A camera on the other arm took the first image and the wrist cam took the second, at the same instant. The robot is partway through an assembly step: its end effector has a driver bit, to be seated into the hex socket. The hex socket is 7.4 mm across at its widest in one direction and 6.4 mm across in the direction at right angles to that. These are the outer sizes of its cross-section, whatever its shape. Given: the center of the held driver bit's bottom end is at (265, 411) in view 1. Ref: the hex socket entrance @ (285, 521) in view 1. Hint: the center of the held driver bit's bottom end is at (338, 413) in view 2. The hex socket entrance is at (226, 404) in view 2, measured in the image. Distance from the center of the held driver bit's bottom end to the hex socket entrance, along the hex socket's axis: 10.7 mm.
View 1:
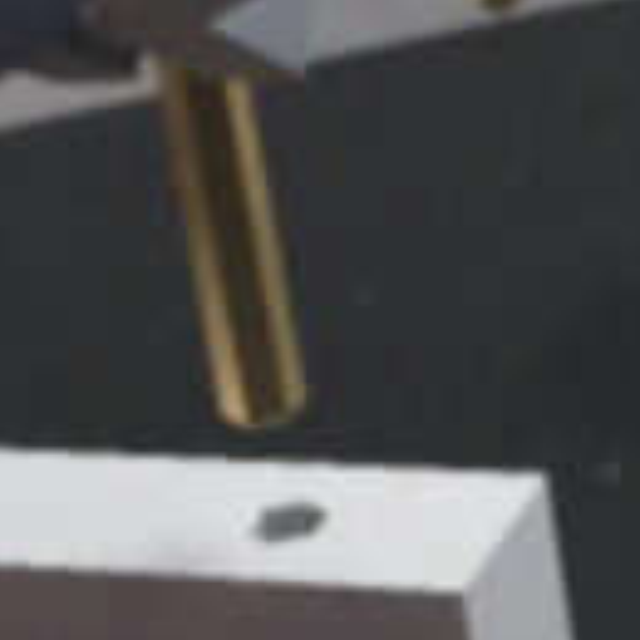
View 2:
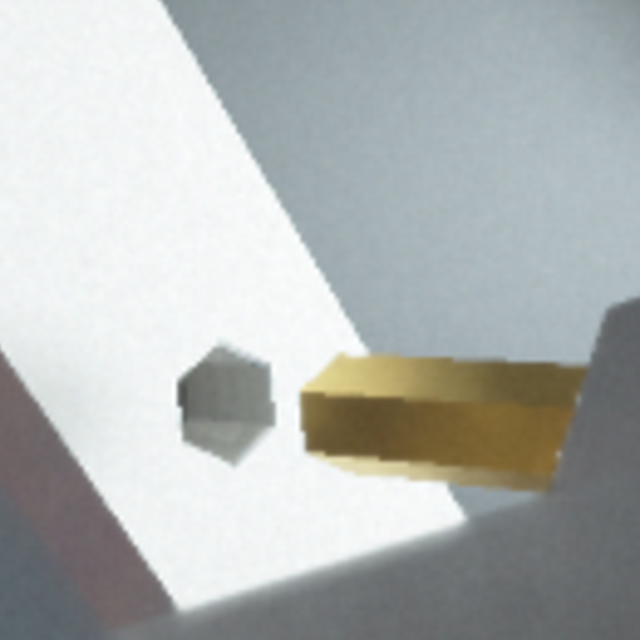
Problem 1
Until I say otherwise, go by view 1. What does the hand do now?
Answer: It's lined up and straight, so slide it straight in.
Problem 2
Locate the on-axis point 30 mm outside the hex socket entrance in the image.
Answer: (227, 206)
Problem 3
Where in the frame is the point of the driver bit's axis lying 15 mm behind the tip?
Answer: (234, 252)
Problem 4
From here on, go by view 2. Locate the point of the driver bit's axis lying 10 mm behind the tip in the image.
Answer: (452, 421)
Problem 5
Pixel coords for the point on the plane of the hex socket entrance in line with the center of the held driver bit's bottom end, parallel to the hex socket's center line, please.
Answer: (226, 404)
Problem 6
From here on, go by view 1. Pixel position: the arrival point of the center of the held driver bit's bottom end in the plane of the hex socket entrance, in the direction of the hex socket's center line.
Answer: (285, 521)
